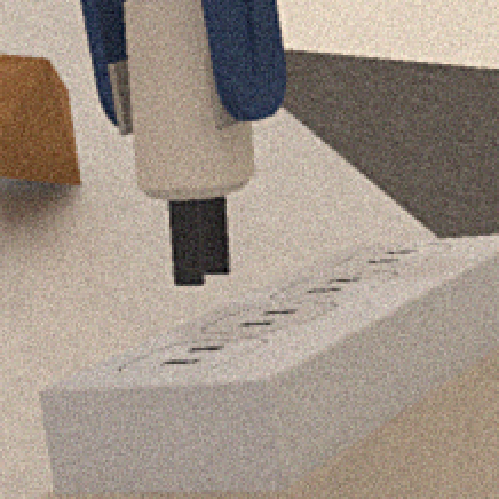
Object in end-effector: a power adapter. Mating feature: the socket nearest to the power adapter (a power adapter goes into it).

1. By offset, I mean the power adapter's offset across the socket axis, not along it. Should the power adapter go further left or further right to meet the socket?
left
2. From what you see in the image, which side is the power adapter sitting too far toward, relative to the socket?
The right
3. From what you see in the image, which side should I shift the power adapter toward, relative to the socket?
The left
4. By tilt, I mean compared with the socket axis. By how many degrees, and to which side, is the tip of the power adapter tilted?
4° to the left
